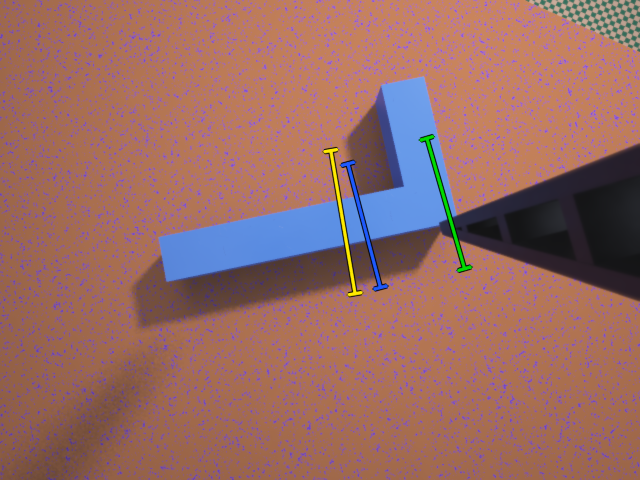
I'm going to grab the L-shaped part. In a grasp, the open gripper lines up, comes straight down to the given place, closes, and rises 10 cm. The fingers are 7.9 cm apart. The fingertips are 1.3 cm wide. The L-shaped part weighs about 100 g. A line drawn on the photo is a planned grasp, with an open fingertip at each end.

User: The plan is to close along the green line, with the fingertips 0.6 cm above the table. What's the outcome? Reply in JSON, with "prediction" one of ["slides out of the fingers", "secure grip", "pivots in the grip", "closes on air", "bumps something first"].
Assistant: {"prediction": "bumps something first"}
